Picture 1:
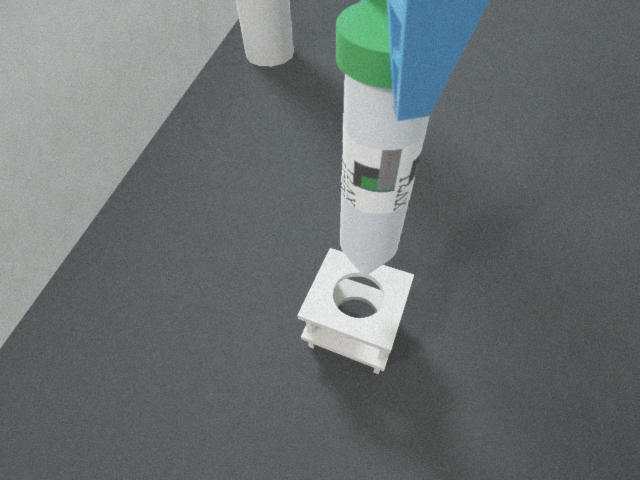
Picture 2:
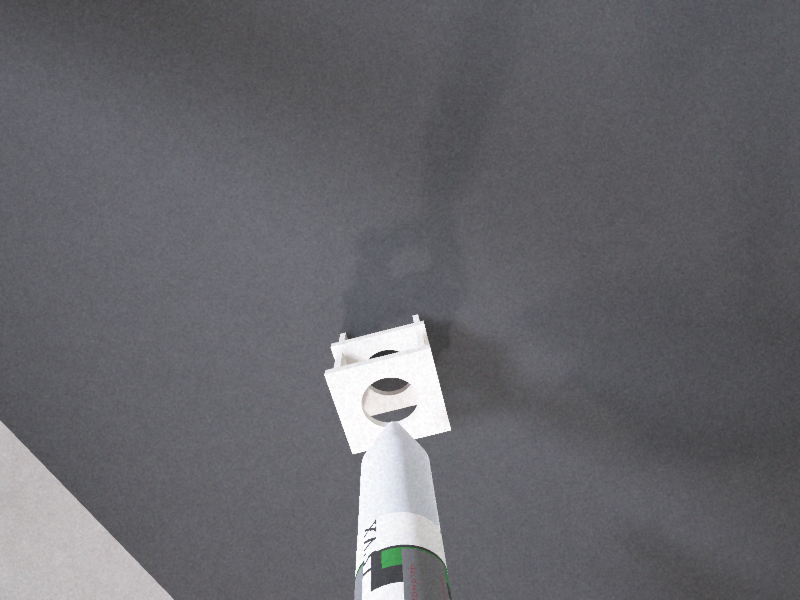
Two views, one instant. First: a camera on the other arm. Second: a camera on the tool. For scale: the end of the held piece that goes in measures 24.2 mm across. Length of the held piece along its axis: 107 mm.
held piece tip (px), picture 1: (365, 269)
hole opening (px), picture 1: (358, 294)
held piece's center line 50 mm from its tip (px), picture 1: (375, 194)
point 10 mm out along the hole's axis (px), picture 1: (359, 284)
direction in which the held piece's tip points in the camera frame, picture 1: [0.02, 0.60, 0.80]
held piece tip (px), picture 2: (393, 427)
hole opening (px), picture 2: (390, 403)
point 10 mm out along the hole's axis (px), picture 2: (391, 416)
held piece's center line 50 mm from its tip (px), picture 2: (399, 535)
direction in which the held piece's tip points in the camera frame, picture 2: [-0.05, -0.33, 0.94]
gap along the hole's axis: 20.9 mm
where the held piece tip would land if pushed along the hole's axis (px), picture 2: (392, 398)
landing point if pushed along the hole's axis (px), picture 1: (362, 291)
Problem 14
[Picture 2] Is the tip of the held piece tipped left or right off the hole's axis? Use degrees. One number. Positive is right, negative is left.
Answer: 0
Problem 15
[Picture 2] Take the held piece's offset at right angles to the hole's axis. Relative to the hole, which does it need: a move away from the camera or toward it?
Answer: away
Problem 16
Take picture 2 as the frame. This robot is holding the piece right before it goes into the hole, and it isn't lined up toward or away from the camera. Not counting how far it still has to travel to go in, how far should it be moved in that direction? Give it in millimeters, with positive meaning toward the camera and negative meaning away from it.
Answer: -2.4 mm
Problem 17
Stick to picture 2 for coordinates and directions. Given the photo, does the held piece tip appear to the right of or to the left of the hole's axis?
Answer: right
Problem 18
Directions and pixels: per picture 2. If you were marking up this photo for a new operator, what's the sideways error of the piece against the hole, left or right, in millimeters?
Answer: Right, 0.8 mm
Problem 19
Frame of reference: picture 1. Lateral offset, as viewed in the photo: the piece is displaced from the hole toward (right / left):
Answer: Right
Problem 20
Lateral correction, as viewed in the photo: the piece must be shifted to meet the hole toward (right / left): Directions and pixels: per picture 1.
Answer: Left
